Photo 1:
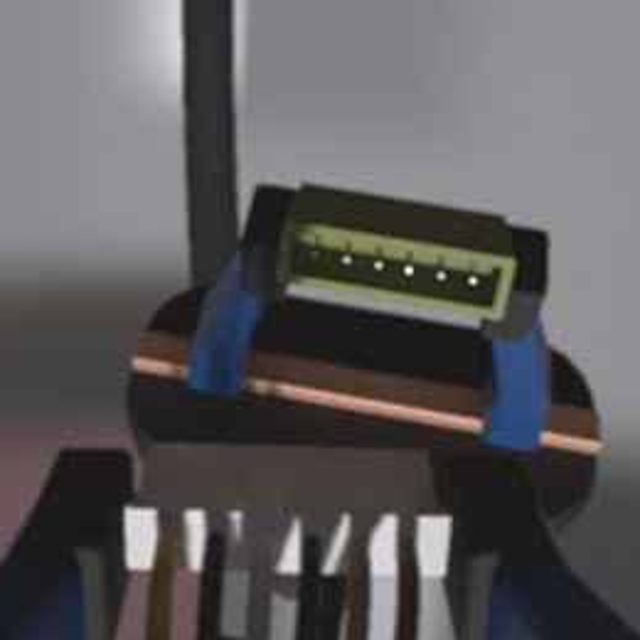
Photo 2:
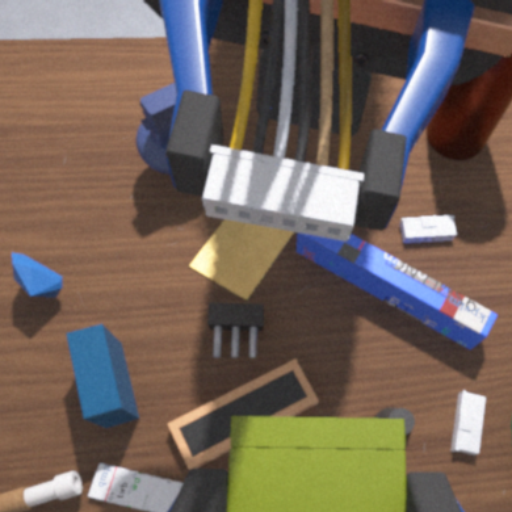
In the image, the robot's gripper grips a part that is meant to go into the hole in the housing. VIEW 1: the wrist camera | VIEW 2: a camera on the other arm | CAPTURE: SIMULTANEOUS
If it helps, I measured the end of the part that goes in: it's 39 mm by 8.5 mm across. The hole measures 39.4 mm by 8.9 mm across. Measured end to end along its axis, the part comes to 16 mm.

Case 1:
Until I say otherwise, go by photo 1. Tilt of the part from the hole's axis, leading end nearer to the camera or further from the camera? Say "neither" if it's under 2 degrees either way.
Further
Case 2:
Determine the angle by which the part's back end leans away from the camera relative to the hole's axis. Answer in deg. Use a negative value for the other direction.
-3
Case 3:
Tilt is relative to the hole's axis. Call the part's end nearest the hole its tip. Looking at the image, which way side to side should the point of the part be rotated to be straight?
Right
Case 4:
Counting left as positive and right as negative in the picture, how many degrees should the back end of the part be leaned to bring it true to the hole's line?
7°
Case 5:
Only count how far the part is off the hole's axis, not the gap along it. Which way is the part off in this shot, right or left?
It's off to the left.
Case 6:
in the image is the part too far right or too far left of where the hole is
too far left
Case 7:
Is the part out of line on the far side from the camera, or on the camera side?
On the far side from the camera, 11.3 mm.
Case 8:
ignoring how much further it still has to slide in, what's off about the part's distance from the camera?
it's too far
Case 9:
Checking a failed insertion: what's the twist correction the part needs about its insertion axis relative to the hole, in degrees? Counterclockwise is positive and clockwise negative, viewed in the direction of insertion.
-6°
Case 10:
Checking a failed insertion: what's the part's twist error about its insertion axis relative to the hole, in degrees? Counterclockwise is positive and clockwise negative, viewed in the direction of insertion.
6°
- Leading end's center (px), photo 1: [288, 471]
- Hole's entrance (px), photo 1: [393, 270]
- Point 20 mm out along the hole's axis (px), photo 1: [389, 318]
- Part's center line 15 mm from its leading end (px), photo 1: [287, 539]
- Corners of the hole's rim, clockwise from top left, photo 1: [293, 231], [503, 267], [493, 310], [287, 274]
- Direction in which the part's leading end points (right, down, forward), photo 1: [0.00, -0.34, 0.94]
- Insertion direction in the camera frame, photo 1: [0.14, -0.37, 0.92]
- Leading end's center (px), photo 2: [277, 221]
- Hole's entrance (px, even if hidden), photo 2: [317, 420]
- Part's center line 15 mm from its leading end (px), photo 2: [287, 173]
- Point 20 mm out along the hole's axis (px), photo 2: [319, 345]
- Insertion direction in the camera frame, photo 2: [-0.02, 0.97, -0.23]
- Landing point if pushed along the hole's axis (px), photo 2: [270, 414]
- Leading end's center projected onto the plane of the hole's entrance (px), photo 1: [326, 313]
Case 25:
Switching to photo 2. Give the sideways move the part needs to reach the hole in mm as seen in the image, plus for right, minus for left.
+11.8 mm
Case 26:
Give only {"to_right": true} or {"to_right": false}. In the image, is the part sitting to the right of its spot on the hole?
{"to_right": false}
